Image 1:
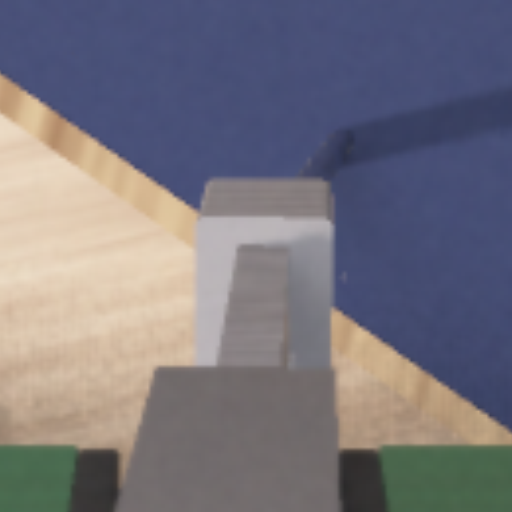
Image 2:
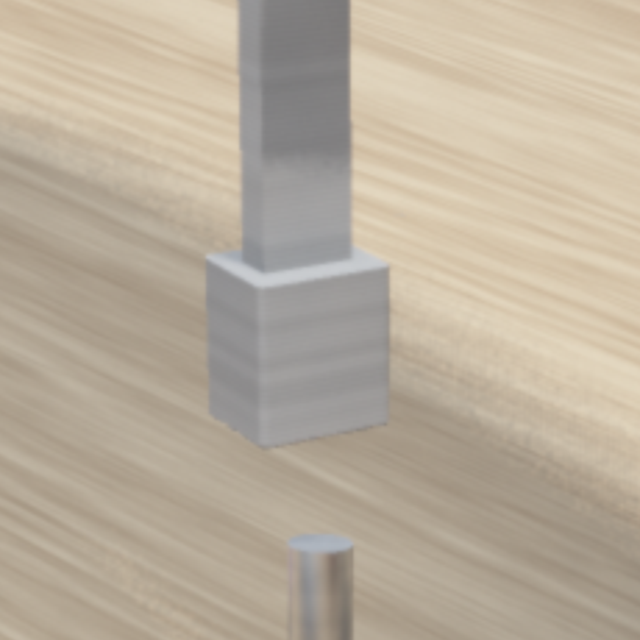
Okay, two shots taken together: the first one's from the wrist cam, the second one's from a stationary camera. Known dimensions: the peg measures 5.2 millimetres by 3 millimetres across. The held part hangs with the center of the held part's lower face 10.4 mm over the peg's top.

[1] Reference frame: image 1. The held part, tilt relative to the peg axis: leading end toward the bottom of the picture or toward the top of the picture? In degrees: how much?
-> 3° up
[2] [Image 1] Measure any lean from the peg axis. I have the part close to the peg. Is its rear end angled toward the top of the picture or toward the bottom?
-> Bottom
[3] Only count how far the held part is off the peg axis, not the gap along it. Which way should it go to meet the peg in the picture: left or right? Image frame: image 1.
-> Left
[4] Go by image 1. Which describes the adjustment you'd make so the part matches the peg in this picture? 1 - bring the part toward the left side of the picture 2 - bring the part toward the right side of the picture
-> 1
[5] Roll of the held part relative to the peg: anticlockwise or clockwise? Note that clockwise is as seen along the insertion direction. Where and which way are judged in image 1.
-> Anticlockwise
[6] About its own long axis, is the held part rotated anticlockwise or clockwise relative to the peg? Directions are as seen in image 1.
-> Anticlockwise
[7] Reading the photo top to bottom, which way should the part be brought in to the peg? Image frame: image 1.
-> Toward the bottom
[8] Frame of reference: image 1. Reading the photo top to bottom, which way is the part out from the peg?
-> Toward the top
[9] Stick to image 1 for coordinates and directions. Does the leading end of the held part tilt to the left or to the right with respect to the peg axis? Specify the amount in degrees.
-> 6° left
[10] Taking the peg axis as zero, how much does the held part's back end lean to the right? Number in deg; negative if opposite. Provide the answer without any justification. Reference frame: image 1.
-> 6
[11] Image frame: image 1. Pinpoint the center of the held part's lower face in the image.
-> (268, 254)
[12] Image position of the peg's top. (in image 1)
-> (266, 241)
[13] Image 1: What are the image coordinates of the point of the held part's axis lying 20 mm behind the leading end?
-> (260, 329)
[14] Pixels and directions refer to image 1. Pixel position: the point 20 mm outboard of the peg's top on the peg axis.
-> (228, 292)
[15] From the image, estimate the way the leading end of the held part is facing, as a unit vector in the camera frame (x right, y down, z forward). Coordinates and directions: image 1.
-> [0.05, -0.14, 0.99]
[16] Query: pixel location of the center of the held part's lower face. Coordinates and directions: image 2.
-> (299, 420)
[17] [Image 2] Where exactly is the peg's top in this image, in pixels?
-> (320, 543)
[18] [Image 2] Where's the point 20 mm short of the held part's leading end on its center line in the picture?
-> (296, 169)
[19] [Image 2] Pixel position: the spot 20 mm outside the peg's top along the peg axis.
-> (319, 312)
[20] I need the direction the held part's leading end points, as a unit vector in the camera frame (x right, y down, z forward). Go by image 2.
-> [-0.03, 0.93, 0.37]
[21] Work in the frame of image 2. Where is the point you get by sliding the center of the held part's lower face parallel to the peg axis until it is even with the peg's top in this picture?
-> (300, 537)
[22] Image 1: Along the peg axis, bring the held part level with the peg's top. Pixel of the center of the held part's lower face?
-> (285, 230)
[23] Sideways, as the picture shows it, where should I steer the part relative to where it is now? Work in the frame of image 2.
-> Further right
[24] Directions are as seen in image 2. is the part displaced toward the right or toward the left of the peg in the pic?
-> toward the left
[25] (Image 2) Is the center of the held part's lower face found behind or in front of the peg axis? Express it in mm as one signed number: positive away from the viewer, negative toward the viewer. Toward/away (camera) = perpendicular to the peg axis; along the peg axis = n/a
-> 0.9
